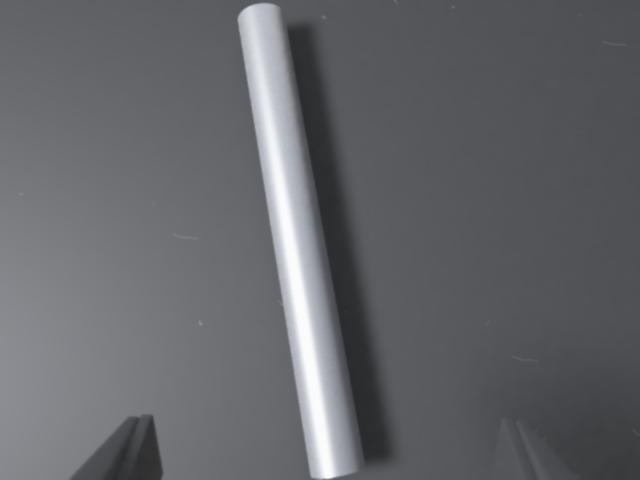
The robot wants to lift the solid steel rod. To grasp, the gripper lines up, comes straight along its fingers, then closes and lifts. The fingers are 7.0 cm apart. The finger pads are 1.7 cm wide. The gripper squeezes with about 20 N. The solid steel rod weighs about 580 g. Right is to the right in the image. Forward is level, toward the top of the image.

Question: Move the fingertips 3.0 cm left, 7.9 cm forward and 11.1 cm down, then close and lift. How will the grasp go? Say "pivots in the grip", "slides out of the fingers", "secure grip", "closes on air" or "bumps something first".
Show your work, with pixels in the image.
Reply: Open fingertips: (173, 214) and (339, 215)
Their height above the table: 1.6 cm
Way in: clear.
The fingers overlap it by 1.4 cm from their tips.
Width at the pads: 2.2 cm
Once gripped, the pads press on it about 10° from head-on.
Weight: about 580 g
Center of mass: (296, 225)
The pads can hold that.
Answer: secure grip

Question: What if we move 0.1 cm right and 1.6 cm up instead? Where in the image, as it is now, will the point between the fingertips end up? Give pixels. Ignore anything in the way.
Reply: (333, 456)
